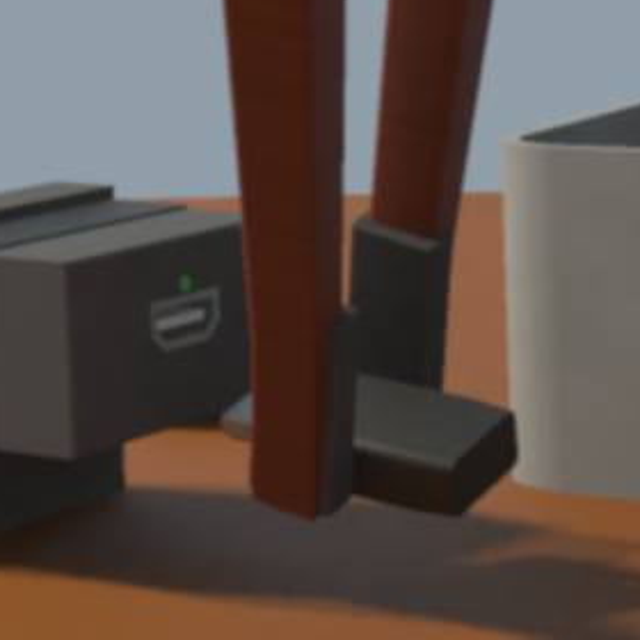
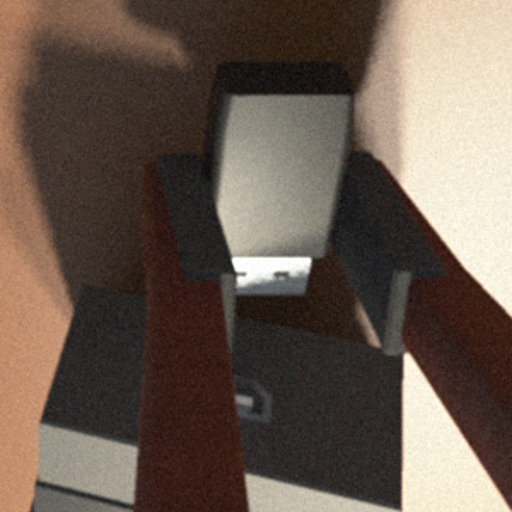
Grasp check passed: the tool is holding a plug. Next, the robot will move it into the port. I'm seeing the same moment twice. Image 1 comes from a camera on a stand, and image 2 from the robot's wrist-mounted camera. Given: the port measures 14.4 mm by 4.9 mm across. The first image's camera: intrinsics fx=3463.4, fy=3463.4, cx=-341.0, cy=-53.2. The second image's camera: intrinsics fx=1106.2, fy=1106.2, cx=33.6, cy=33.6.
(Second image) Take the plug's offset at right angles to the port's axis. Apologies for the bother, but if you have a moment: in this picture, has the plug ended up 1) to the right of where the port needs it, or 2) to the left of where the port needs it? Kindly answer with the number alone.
1
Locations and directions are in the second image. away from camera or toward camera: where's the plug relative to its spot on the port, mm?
away from camera, 11.1 mm
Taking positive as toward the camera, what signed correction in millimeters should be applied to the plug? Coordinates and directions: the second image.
+11.1 mm
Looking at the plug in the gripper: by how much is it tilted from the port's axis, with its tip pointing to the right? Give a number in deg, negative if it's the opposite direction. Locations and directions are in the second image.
+1
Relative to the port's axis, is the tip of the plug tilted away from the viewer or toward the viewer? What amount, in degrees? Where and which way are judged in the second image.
toward, 6°
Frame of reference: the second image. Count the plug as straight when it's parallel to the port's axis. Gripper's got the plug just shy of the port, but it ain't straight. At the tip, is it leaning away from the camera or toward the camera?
Toward
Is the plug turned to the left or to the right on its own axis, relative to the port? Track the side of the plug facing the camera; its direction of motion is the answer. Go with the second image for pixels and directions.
right
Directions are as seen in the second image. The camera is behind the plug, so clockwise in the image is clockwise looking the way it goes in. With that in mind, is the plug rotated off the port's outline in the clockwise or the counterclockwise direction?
It's rotated off in the counterclockwise direction.
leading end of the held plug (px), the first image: [248, 408]
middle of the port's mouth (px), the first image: [185, 320]
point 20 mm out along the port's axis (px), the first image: [304, 331]
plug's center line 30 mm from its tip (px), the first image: [439, 453]
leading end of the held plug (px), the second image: [254, 284]
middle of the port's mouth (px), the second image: [215, 390]
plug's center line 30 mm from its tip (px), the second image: [278, 121]
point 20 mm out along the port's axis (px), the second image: [229, 303]
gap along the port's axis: 12.3 mm
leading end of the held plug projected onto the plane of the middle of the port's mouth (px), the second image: [245, 337]
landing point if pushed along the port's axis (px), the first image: [175, 400]
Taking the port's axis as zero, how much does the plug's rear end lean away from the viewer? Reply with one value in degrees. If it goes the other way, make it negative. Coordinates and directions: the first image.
+3
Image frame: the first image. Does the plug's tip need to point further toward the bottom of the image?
Yes
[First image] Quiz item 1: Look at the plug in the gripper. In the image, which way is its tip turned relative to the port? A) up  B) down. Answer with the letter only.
A
